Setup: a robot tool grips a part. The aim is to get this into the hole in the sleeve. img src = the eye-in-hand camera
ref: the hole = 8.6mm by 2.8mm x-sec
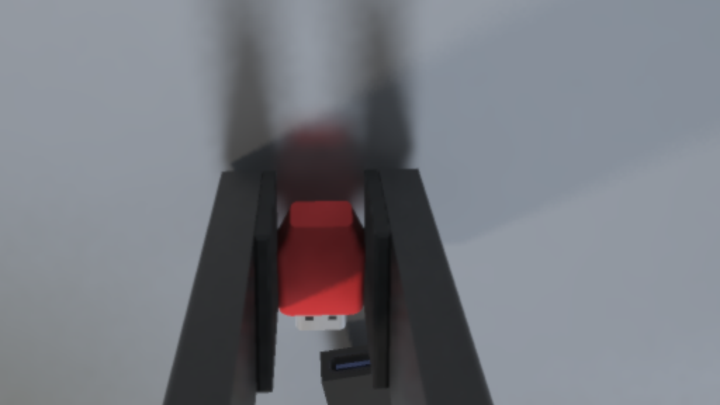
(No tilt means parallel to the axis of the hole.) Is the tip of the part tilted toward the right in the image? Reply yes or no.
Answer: no
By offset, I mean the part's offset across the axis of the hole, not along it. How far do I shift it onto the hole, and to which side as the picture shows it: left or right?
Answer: 3.9 mm to the right
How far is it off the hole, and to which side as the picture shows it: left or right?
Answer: 3.9 mm to the left
